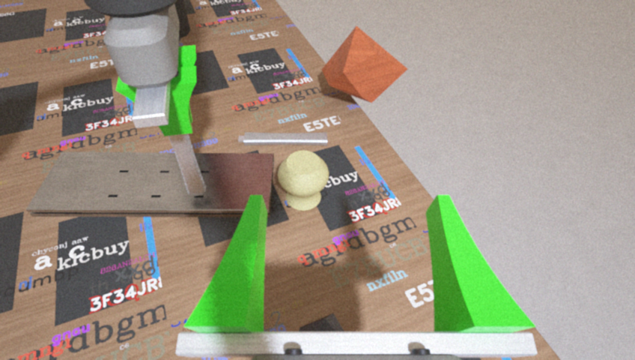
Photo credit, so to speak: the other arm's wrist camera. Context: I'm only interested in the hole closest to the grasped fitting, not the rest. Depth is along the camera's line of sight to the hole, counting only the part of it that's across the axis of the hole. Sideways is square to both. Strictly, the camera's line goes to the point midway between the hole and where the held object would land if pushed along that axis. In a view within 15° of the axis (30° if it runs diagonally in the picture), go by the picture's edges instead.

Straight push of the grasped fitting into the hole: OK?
Not yet. Roll the grasped fitting 11° clockwise, as seen from its top. Then guide it straight in.

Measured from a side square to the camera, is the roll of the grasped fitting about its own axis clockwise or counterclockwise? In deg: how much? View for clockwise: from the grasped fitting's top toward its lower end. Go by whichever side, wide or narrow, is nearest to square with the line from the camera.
Hard to tell from this view: probably between 36° clockwise and 1° counterclockwise. A closer look or another angle would help.

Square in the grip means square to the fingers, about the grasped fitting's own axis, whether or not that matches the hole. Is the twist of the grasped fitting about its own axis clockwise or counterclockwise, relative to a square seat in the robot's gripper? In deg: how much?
Hard to tell from this view: somewhere between 6° clockwise and 31° counterclockwise. A closer look or another angle would help.
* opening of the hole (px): (198, 196)
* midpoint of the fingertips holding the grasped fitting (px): (178, 128)
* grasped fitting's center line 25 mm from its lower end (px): (190, 171)
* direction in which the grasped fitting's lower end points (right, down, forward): [-0.03, 0.66, 0.75]
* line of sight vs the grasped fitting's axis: 42°
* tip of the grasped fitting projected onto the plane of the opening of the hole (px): (199, 196)
